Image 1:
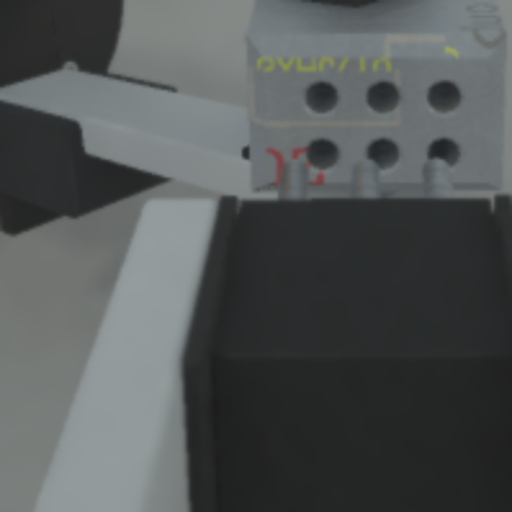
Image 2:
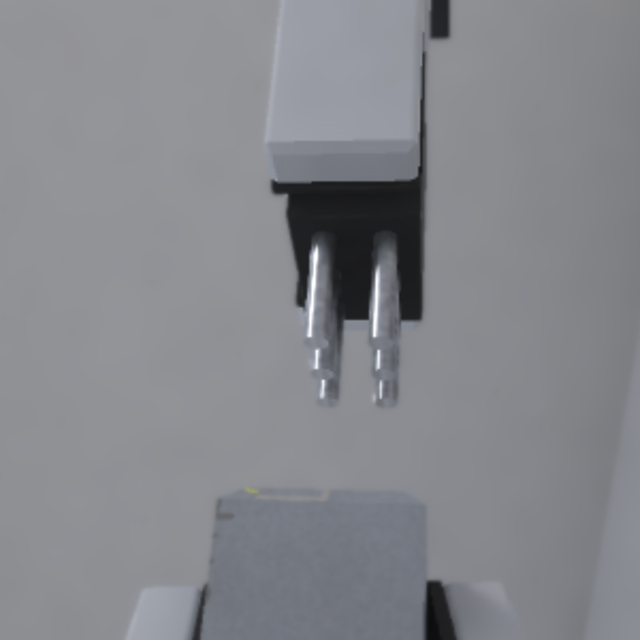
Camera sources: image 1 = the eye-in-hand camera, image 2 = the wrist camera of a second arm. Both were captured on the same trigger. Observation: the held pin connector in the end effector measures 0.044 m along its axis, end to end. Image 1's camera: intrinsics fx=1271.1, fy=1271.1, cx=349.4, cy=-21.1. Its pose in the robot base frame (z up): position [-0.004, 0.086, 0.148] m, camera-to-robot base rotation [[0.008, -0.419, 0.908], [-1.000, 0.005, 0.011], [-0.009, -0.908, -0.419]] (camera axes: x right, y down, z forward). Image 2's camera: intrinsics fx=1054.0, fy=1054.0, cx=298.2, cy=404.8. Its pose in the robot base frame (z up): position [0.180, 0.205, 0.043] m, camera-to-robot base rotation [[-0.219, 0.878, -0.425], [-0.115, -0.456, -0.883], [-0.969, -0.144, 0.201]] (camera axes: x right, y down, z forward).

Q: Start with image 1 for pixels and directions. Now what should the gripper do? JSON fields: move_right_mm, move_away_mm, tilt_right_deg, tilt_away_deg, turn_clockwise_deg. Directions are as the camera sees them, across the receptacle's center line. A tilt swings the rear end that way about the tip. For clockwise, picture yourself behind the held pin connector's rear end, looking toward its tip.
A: {"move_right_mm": 2.3, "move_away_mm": -0.2, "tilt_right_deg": 0, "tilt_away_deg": 0, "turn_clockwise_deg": 0}
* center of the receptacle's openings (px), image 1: x=383, y=127
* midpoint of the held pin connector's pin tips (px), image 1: x=365, y=203
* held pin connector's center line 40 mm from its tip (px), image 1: x=366, y=417
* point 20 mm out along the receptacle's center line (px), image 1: x=385, y=195
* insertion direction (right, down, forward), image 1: [0.01, -0.28, 0.96]
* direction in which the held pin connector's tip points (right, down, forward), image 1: [0.01, -0.28, 0.96]
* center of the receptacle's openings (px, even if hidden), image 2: x=342, y=537
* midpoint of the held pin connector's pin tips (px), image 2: x=352, y=374
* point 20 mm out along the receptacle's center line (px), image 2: x=351, y=392
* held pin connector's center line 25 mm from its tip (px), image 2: x=362, y=217
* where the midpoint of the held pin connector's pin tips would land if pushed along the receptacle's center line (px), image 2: x=343, y=531
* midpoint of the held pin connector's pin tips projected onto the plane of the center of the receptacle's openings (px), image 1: x=365, y=129
